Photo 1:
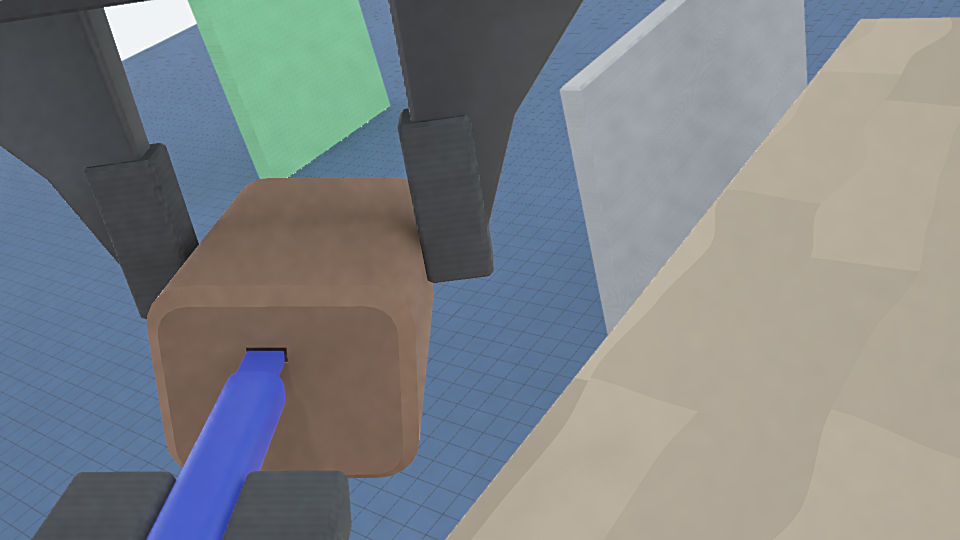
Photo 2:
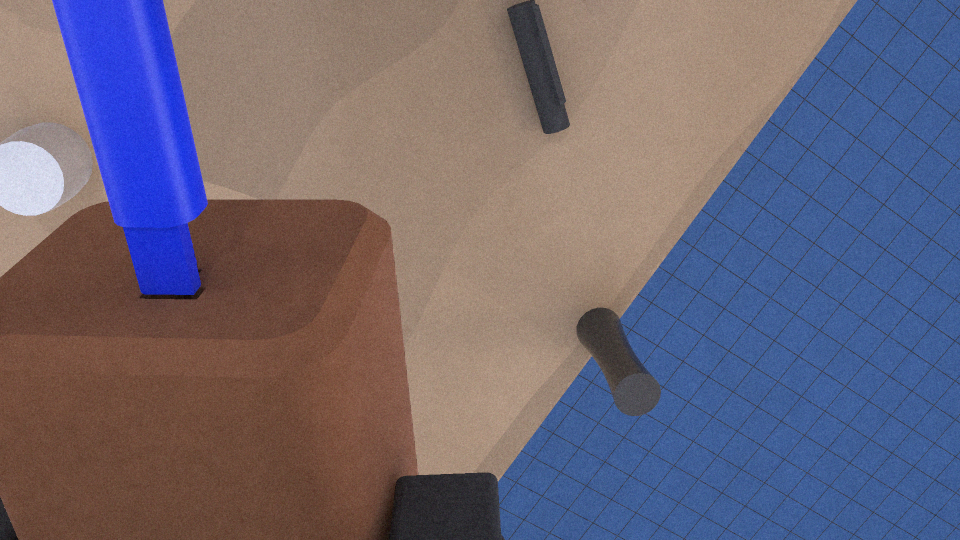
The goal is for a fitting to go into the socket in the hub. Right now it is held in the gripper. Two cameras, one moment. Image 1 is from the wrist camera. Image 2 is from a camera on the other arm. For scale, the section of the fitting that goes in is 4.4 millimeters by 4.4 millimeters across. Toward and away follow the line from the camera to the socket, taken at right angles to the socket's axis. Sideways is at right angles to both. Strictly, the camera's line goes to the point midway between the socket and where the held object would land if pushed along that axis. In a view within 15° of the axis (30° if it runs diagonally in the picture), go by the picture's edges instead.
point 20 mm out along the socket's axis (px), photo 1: (225, 462)
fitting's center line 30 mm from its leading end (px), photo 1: (196, 529)
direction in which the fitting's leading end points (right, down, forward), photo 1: [0.00, -0.39, 0.92]
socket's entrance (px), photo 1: (267, 365)
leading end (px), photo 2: (179, 281)
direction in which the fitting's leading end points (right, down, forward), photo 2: [0.05, 0.87, 0.49]
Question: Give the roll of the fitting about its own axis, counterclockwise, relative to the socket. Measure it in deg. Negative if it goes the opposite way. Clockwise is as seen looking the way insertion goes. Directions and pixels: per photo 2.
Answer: 0
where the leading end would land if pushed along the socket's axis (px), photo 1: (267, 365)
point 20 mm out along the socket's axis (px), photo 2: (117, 33)
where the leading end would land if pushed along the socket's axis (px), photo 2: (179, 282)
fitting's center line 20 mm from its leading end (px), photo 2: (116, 31)
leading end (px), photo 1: (267, 366)
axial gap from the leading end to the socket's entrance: 0.1 mm
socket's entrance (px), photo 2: (179, 282)
